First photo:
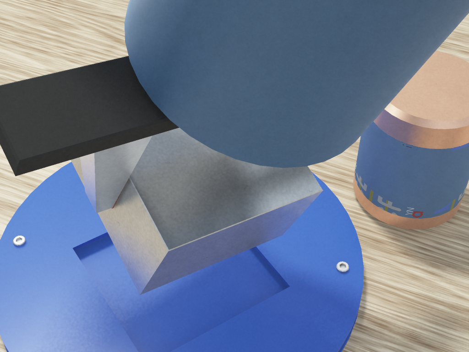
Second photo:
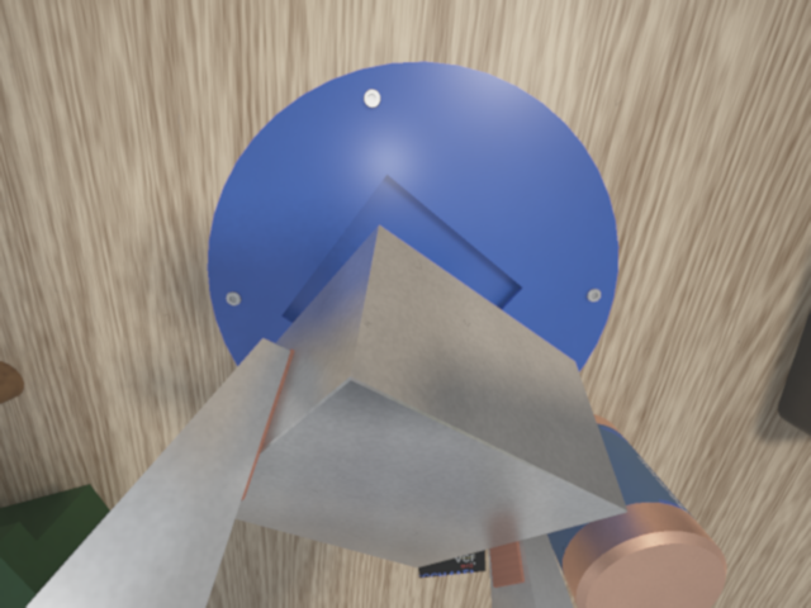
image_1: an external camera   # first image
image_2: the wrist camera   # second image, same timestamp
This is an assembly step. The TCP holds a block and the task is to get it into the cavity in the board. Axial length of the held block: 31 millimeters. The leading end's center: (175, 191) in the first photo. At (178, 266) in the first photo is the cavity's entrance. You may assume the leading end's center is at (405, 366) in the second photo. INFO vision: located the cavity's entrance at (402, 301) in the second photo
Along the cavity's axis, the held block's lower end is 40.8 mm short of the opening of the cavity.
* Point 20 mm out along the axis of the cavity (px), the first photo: (176, 231)
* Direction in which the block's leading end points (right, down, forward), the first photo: [-0.34, 0.50, 0.80]
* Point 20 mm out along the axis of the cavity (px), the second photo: (404, 325)
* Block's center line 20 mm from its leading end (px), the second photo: (400, 447)
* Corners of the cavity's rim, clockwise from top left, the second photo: (387, 174), (523, 287), (414, 403), (281, 315)
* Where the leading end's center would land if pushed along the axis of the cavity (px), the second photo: (399, 305)
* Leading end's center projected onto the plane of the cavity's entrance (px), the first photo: (181, 269)
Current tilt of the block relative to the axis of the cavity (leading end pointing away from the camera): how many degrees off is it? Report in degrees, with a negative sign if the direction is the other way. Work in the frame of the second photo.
-22
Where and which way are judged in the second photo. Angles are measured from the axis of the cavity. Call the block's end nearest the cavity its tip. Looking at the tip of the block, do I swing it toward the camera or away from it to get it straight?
Away
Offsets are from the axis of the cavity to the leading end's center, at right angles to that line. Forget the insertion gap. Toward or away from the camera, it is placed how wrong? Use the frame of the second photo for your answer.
Too far away from the camera
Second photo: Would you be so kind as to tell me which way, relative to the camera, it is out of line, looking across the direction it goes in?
Away from the camera
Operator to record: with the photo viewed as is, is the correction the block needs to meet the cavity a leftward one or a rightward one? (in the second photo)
Rightward
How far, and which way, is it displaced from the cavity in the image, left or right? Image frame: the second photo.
0.9 mm left
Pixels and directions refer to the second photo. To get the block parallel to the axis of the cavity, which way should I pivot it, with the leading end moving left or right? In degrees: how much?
7° left
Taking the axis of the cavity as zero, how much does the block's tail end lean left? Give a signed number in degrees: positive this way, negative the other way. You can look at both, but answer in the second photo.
7
